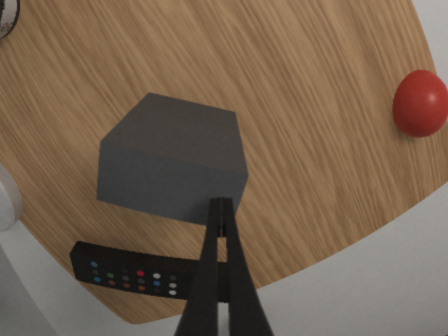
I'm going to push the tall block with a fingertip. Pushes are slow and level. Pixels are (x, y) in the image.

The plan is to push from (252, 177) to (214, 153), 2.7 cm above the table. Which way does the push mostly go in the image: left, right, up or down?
left

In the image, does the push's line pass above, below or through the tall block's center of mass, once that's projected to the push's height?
Through it

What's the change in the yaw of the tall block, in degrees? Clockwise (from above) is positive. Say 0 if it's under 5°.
0
